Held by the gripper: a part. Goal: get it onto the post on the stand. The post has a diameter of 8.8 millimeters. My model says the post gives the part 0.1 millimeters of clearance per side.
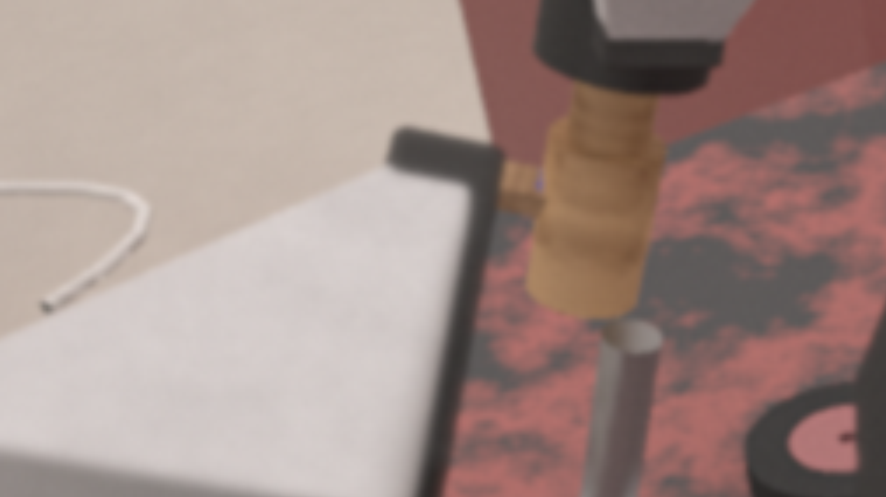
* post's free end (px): [631, 336]
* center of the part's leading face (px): [581, 293]
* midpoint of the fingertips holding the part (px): [627, 6]
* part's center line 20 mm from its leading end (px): [603, 166]
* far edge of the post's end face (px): [633, 320]
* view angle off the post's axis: 58°
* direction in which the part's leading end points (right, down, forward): [-0.22, 0.88, 0.43]
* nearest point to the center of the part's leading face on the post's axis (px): [634, 317]
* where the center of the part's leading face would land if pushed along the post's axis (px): [579, 311]
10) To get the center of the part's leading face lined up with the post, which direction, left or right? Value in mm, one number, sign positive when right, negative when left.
7.9
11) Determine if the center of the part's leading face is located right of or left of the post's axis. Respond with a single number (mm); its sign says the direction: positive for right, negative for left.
-7.9
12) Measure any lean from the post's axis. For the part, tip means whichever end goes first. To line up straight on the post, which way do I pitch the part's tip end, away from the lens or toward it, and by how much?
Away from the lens, 4°
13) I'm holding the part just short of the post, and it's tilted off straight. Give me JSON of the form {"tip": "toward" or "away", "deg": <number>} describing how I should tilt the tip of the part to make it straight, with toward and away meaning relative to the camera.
{"tip": "away", "deg": 4}
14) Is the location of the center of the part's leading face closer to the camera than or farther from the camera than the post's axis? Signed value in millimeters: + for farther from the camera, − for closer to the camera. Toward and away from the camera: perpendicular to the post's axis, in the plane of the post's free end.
4.8
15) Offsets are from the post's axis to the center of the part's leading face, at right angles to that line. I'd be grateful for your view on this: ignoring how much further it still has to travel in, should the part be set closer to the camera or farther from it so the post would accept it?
closer
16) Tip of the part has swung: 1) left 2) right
1
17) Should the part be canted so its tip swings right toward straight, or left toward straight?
Right
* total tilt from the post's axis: 4°
